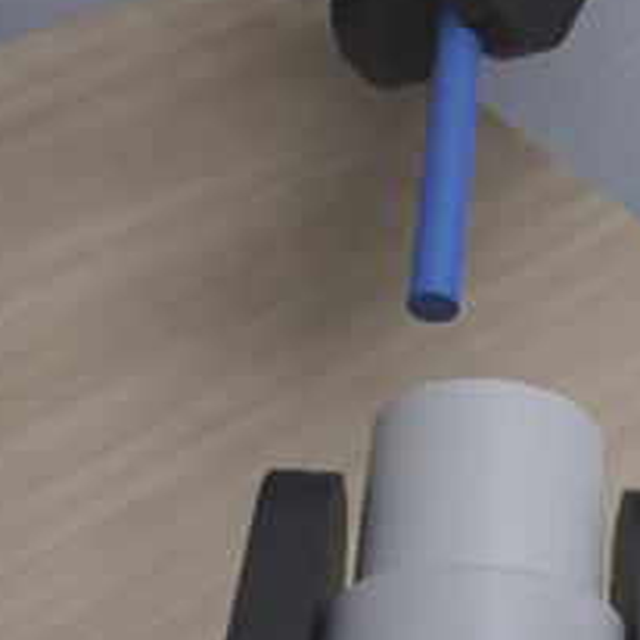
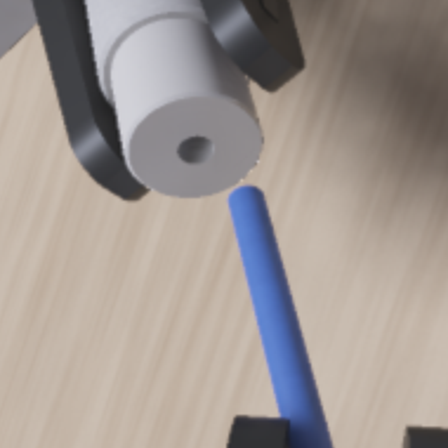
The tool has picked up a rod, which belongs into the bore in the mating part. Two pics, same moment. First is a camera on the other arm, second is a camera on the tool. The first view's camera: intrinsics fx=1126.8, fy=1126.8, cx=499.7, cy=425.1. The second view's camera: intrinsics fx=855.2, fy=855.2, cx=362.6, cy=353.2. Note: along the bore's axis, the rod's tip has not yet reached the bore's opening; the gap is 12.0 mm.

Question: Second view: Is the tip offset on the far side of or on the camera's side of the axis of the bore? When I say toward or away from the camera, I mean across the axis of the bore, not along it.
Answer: Camera's side
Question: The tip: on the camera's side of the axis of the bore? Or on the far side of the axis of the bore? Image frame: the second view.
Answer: Camera's side
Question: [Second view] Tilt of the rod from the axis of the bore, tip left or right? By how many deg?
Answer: 1° right
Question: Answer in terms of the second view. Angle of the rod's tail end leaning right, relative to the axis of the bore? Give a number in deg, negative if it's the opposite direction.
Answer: -1
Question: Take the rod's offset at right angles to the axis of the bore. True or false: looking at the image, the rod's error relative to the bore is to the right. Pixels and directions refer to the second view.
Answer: True
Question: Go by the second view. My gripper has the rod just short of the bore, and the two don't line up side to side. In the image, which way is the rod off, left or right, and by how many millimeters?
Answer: Right, 4.3 mm
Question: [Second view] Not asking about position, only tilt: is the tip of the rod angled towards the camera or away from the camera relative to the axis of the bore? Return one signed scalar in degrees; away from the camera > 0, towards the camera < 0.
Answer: +1
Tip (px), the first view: x=433, y=308
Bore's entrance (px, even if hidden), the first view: x=487, y=439
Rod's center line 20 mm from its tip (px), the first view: x=451, y=126
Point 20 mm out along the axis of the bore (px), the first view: x=499, y=233
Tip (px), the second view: x=246, y=198
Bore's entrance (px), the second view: x=196, y=150
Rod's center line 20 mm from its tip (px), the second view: x=282, y=337
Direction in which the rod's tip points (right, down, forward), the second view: [-0.26, -0.81, 0.53]
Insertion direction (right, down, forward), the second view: [-0.27, -0.81, 0.52]
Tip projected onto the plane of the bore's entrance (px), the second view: x=226, y=128
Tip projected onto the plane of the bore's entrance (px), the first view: x=420, y=436
